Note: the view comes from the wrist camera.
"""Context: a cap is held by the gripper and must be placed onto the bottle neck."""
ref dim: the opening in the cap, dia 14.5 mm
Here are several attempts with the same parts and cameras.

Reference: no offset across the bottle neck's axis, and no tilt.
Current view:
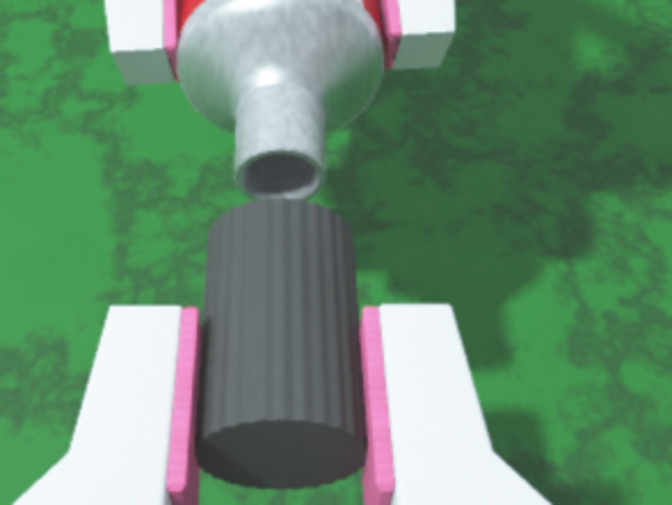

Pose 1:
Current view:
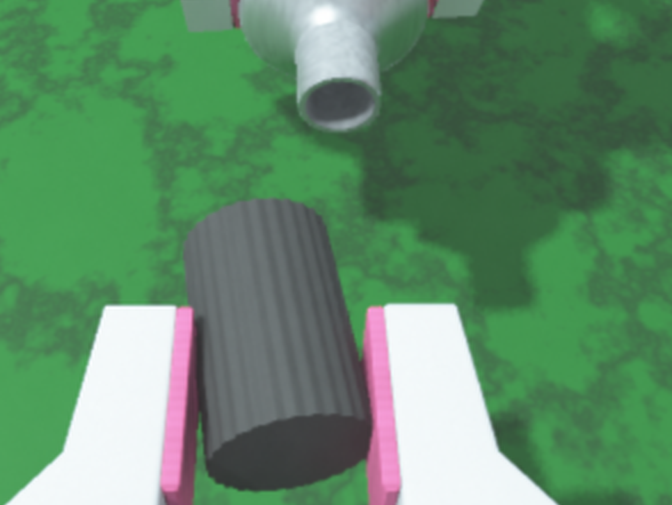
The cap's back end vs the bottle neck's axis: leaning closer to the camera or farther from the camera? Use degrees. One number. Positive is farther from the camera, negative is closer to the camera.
0
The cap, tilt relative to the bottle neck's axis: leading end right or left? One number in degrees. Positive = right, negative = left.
-10
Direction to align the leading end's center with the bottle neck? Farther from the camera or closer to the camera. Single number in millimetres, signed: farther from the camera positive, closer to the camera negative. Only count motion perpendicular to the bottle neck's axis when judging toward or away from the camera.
+2.6
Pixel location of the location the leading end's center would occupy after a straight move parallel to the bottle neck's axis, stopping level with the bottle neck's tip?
(258, 96)

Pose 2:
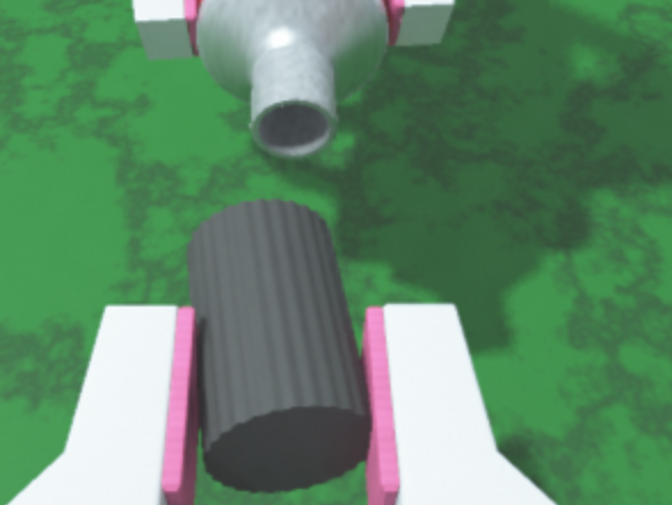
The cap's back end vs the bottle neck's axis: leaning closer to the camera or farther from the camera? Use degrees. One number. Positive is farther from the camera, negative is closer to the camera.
0
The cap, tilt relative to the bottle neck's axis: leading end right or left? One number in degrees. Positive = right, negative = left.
-8
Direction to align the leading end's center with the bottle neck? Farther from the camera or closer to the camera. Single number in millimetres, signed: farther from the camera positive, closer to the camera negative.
0.0
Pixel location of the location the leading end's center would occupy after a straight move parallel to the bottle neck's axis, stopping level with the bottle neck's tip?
(261, 130)

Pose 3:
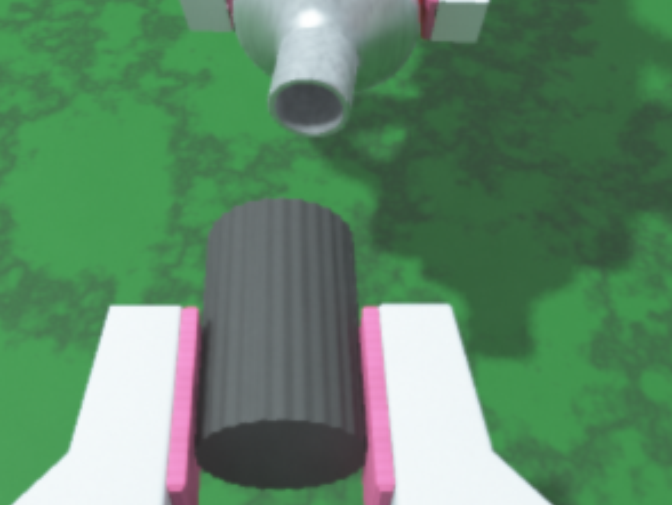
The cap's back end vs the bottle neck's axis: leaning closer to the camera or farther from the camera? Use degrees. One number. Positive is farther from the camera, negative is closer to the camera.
+2
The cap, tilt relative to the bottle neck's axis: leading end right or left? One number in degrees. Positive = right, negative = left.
-9
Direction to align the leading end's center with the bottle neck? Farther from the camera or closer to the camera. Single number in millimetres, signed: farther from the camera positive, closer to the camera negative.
+1.6
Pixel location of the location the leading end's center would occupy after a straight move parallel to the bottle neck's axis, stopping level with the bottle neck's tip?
(307, 101)

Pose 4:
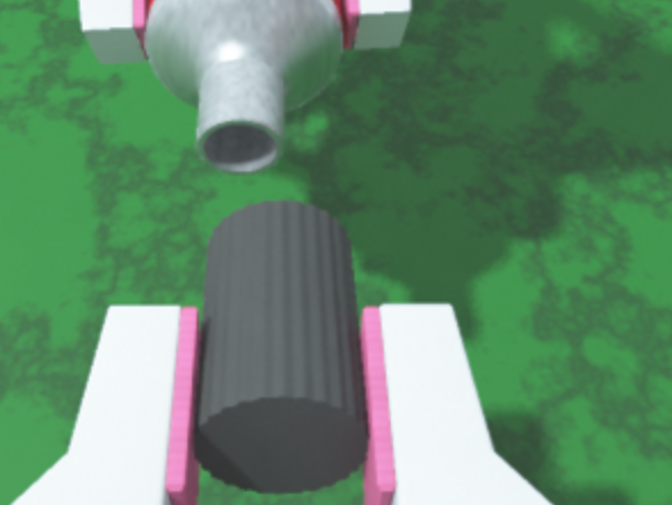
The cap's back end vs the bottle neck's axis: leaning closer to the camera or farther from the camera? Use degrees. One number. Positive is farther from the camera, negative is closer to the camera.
-8
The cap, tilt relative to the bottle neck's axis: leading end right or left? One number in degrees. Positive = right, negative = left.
0
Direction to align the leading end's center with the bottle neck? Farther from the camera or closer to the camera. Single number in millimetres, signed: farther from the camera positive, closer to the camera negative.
+0.3
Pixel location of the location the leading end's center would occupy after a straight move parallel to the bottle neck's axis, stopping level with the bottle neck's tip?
(279, 148)

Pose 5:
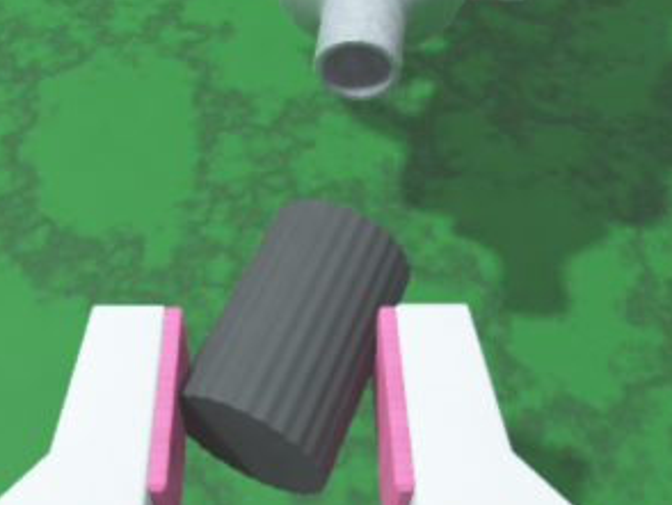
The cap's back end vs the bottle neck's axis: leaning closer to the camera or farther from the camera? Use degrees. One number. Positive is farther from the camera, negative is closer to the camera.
+2
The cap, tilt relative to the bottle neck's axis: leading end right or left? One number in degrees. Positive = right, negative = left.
+16
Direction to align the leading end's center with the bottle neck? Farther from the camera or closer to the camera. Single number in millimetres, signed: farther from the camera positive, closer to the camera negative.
-4.3
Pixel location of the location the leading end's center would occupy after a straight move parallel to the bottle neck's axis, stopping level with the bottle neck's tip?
(360, 91)

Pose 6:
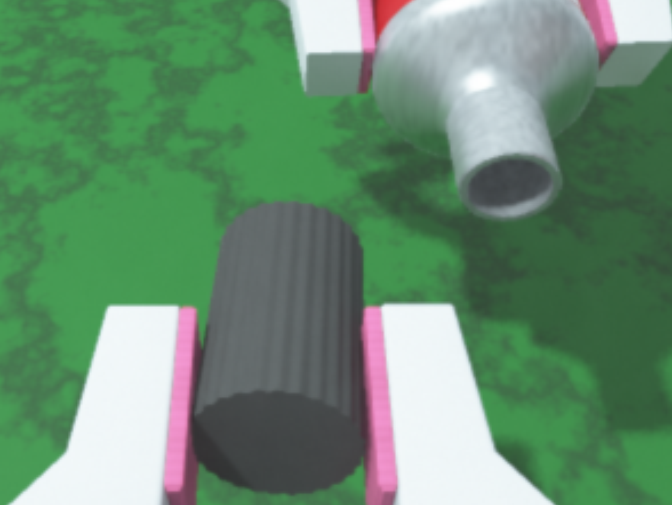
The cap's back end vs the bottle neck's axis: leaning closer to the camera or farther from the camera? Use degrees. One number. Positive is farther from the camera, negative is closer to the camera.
-5
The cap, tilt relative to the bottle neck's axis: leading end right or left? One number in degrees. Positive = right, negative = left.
+1
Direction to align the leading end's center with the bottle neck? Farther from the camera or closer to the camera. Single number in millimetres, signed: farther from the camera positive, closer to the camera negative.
-6.3
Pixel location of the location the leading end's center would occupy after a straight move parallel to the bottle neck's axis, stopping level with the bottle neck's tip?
(291, 234)

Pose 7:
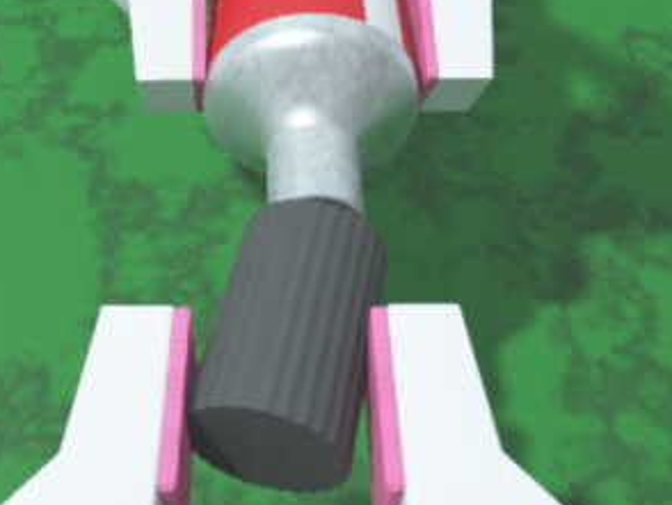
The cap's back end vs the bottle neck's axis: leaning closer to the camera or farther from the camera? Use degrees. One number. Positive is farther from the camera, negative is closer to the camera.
-2
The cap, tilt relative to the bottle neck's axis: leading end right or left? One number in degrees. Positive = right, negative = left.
+14
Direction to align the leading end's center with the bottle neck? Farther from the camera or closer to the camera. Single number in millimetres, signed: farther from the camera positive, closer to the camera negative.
0.0
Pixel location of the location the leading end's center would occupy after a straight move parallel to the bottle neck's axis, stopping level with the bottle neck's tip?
(314, 226)
